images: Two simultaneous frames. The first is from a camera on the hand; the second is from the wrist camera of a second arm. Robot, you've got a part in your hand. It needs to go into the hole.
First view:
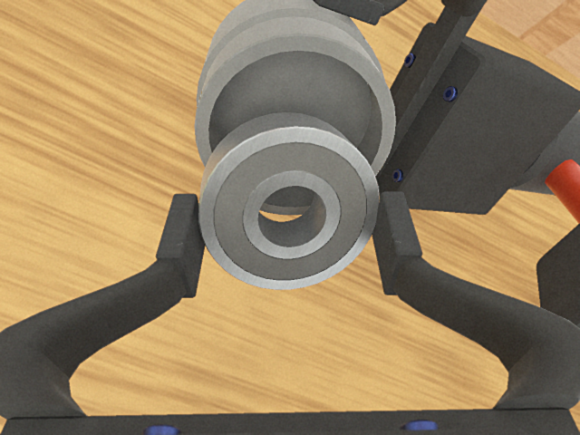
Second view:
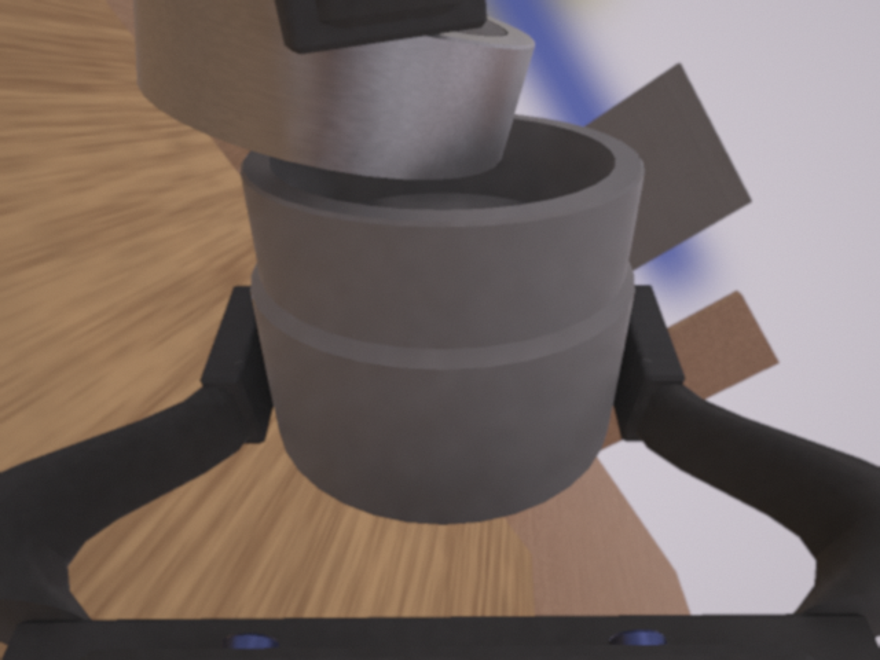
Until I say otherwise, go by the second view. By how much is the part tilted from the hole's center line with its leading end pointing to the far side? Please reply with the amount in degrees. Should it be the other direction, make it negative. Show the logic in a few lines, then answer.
If it were straight, the part would be seen about 79° from end-on
It's seen about 75° from end-on
Its rear end leans 79 - 75 = 4° to the near side, so its leading end points to the far side
Answer: 4
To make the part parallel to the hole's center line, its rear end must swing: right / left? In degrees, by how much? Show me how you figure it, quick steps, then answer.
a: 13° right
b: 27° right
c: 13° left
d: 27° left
Leading end at [334, 108]
10 mm back along its center line: [345, 21]
If it were straight, that would be at [325, 18]
The difference has a component of 20.1 px right
At about 8.65 px/mm, that's 20.1 / 8.65 = 2.3 mm
Its rear end leans asin(2.3 / 10) = 13° that way, so its leading end points left
Answer: c
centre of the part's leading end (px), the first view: [284, 194]
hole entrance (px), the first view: [296, 140]
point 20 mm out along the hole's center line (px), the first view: [302, 185]
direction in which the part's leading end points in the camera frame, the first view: [-0.18, -0.47, 0.87]
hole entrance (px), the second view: [442, 150]
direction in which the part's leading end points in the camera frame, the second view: [-0.24, 0.81, 0.54]
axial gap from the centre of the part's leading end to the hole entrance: 5.6 mm
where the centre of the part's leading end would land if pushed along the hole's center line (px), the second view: [339, 152]
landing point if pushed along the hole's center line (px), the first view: [283, 182]
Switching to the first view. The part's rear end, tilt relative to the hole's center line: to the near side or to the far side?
near side
